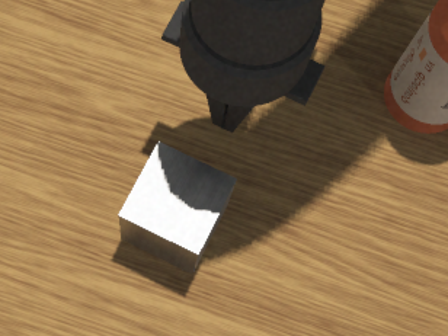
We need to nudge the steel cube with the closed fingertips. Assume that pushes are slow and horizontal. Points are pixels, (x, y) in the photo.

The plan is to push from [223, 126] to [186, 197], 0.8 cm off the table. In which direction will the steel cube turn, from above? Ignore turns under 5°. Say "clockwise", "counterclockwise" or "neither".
neither
